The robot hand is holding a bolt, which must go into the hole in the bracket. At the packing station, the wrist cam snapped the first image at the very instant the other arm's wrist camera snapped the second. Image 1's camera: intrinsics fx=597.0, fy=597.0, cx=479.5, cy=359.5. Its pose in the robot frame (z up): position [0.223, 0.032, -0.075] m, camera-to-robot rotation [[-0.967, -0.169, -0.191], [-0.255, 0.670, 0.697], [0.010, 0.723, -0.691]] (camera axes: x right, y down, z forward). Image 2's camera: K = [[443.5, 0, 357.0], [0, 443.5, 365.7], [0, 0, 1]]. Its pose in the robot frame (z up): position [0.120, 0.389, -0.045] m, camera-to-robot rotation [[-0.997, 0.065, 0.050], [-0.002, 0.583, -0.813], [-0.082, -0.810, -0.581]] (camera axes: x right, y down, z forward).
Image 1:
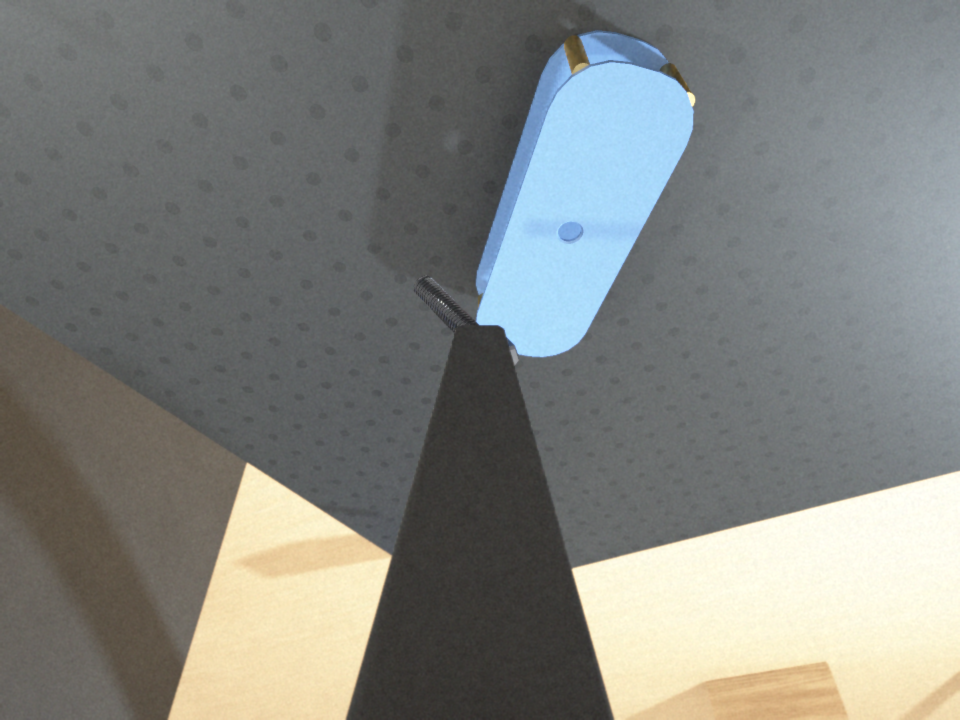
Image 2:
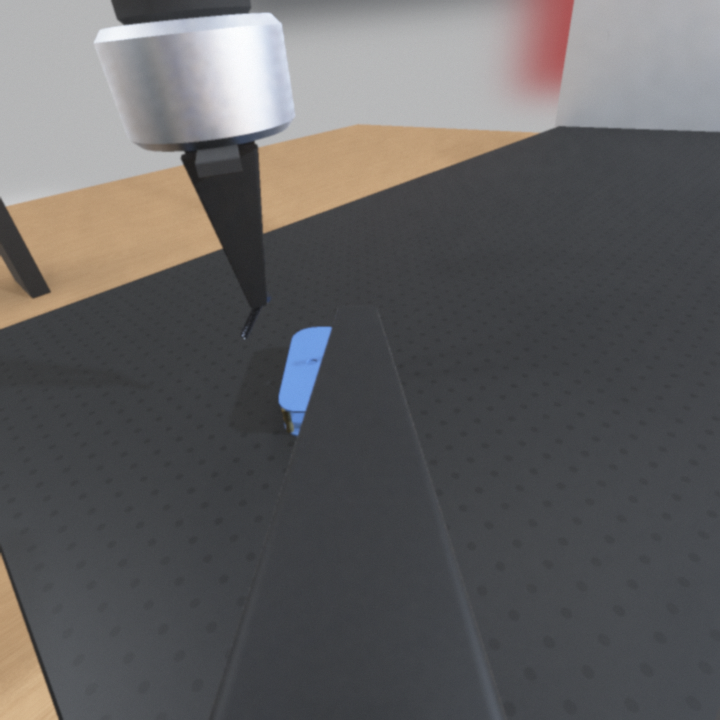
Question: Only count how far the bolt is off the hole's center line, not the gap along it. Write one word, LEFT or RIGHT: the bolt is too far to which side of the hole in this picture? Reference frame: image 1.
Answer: LEFT
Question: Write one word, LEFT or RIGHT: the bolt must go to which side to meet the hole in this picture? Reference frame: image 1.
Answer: RIGHT
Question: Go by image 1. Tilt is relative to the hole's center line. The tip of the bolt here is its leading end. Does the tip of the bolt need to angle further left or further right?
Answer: Further right
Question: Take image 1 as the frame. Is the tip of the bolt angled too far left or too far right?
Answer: Too far left
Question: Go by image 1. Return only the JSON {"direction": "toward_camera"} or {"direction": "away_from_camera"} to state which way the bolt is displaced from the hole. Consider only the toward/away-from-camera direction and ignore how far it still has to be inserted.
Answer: {"direction": "toward_camera"}
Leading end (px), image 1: [422, 284]
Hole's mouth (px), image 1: [569, 232]
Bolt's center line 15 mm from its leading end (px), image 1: [453, 316]
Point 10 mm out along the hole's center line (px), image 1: [573, 252]
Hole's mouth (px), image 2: [311, 361]
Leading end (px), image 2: [243, 336]
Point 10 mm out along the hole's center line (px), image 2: [309, 350]
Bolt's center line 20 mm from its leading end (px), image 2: [255, 312]
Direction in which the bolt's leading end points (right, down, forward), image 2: [-0.48, 0.79, 0.39]
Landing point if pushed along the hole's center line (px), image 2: [253, 371]
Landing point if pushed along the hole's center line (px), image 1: [428, 221]
